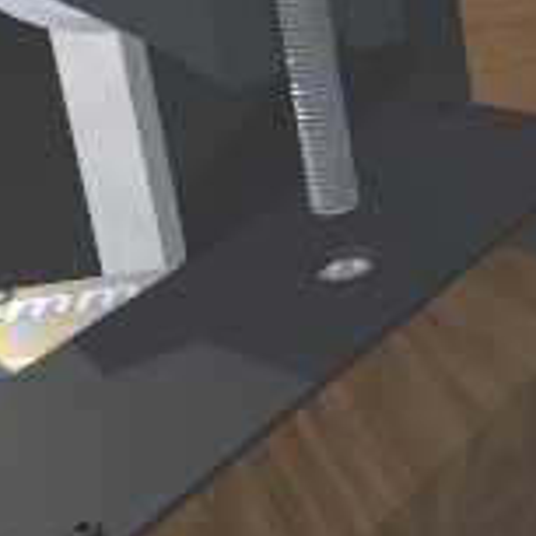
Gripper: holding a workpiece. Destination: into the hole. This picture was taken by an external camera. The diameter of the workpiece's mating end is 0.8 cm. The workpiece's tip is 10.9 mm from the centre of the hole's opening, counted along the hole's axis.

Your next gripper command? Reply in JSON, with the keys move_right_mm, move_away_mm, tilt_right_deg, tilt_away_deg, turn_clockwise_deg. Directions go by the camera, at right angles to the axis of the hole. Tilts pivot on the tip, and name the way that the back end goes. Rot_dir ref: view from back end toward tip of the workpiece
{"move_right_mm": 0.0, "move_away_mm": 0.1, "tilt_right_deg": 0, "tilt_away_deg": 0, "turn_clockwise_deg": 0}
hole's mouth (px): (344, 263)
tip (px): (335, 204)
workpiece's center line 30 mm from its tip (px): (307, 34)
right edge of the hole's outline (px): (371, 257)
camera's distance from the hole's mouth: 26.9 cm
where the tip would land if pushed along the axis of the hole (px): (344, 263)
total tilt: 0.1 deg
